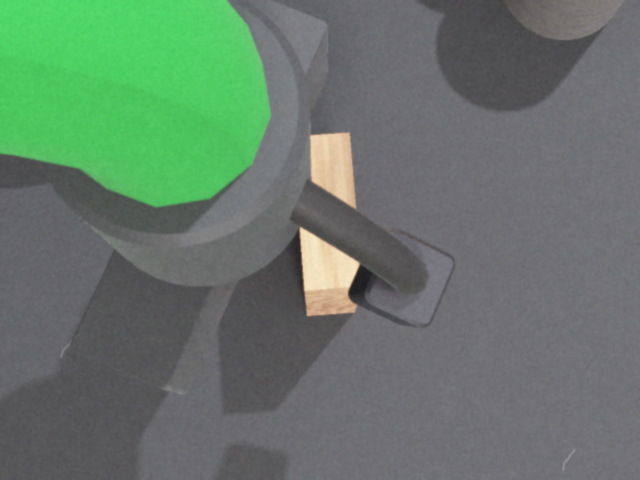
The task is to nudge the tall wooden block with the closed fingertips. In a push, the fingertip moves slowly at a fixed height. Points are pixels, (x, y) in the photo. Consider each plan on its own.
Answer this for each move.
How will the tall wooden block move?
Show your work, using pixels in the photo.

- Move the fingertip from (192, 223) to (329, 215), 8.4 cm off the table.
Center of mass: (326, 232)
The push is 8.4 cm up, and the edge of the base is 1.2 cm past the center of mass.
Tipping takes table friction over about 0.1, and most tables have more.
Answer: It starts to tip over.

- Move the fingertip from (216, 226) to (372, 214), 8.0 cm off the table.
Center of mass: (326, 232)
The push is 8.0 cm up, and the edge of the base is 1.2 cm past the center of mass.
Tipping takes table friction over about 0.1, and most tables have more.
Answer: It starts to tip over.
